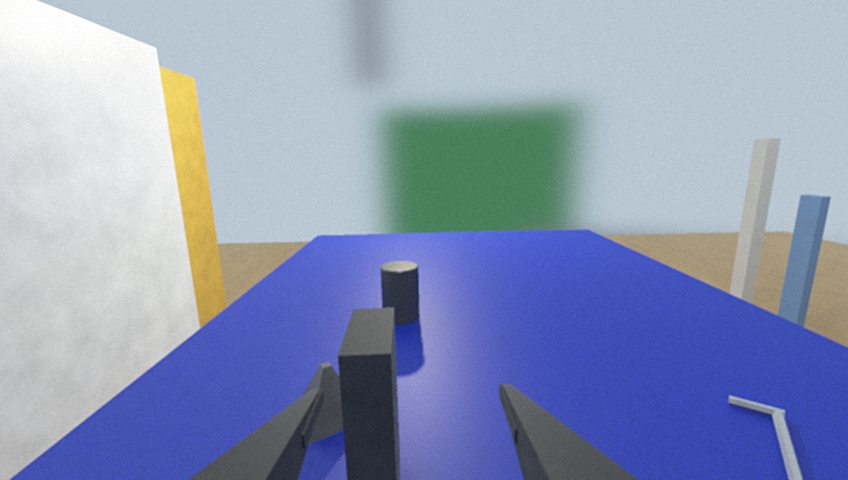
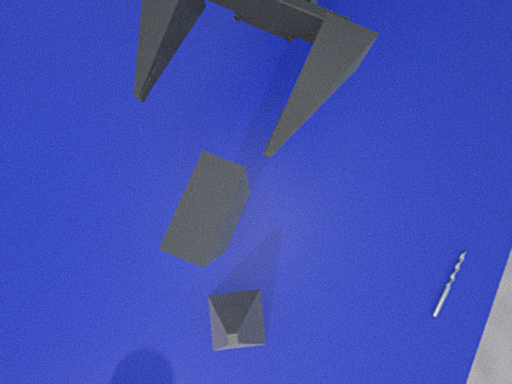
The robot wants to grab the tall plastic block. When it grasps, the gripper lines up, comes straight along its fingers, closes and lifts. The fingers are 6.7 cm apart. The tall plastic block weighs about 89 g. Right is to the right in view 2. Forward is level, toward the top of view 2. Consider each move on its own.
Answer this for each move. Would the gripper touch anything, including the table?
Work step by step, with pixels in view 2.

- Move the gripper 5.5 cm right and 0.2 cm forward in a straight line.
Path of the gripper's tip: (201, 127) to (311, 124)
Height above the table: 8.4 cm to 8.4 cm
Nothing is in the way.
Answer: No

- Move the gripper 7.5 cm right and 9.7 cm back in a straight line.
Path of the gripper's tip: (201, 127) to (360, 332)
Height above the table: 8.4 cm to 8.4 cm
After 4.8 cm, a finger hits the tall plastic block at (205, 154).
Answer: Yes
